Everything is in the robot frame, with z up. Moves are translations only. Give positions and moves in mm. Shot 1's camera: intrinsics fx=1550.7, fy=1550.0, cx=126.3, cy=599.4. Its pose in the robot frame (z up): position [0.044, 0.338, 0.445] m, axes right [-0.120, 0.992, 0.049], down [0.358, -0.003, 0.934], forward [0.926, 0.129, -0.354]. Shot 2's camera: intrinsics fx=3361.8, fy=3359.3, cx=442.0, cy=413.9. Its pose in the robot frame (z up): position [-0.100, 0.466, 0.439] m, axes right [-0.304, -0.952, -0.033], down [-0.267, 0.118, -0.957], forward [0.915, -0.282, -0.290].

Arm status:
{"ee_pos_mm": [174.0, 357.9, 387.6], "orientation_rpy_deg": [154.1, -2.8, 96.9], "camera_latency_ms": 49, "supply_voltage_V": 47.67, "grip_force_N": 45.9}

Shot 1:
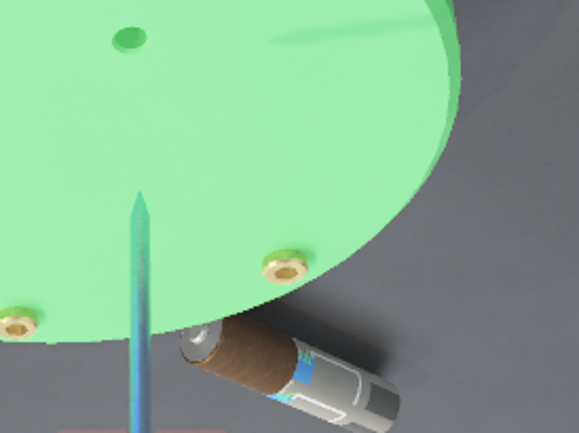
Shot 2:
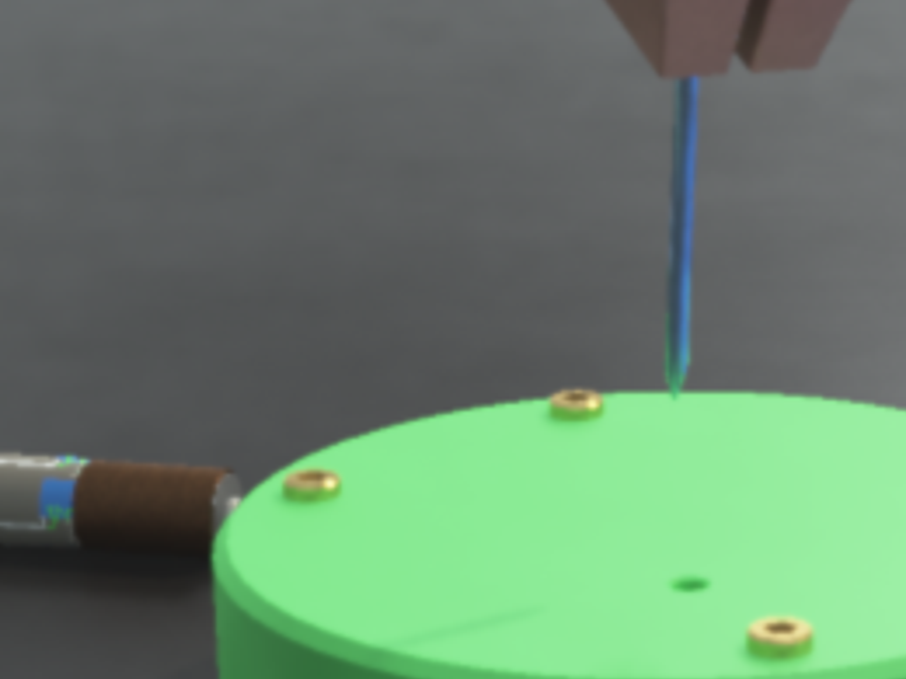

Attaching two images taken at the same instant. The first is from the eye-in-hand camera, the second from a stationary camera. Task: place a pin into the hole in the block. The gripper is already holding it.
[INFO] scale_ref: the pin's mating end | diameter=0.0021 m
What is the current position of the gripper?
[174.0, 357.9, 387.6]

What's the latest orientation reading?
[154.1, -2.8, 96.9]

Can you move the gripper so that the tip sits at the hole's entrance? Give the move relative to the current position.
[-2.2, -0.3, -17.0]
